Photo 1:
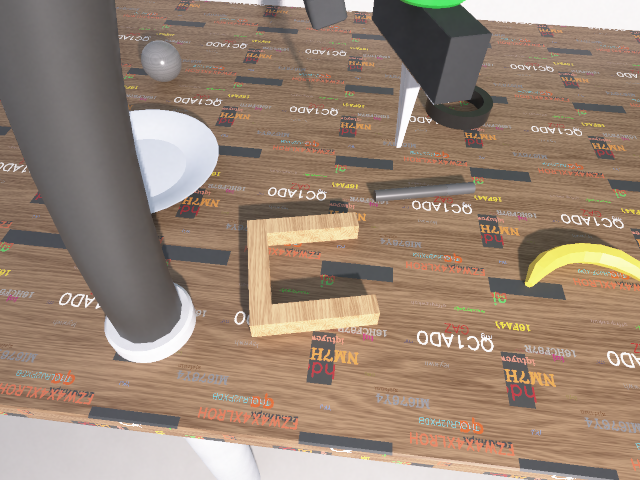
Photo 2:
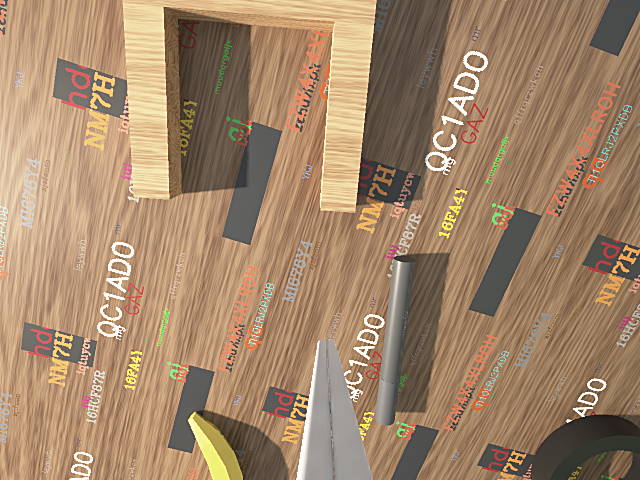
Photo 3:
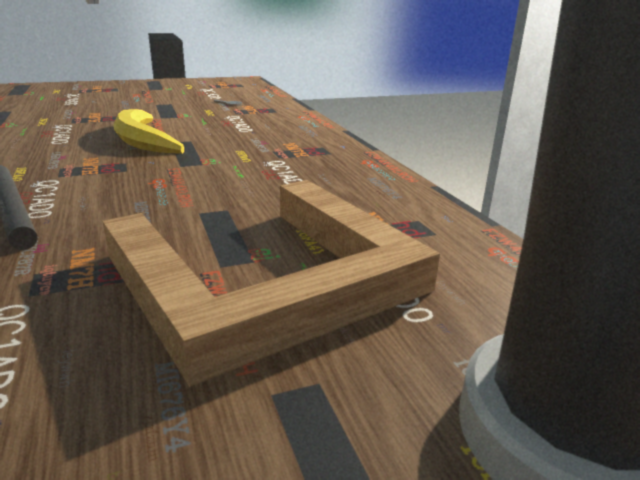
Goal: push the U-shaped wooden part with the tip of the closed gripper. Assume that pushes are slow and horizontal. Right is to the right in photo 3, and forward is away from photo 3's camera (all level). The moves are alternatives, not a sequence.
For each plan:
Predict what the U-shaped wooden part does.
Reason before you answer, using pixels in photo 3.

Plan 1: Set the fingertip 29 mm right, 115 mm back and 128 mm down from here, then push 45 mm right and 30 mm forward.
Center of mass: [277, 265]
Path: [103, 310] to [210, 280]
Looking along the push, its line passes 2 mm left of the center of mass.
That leaves almost no lever to turn it.
Answer: It slides along with almost no turn.

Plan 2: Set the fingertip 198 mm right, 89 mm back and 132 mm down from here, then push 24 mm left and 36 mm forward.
Center of mass: [277, 265]
Path: [446, 296] to [392, 262]
Looking along the push, its line passes 62 mm right of the center of mass.
Pushing on the right turns it counterclockwise.
Answer: It slides, and turns counterclockwise by about 10° (seen from above).

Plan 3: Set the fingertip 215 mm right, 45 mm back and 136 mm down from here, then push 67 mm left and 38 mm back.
Center of mass: [277, 265]
Path: [457, 263] to [351, 294]
Looking along the push, its line passes 36 mm left of the center of mass.
Pushing on the left turns it clockwise.
Answer: It slides, and turns clockwise by about 15° (seen from above).
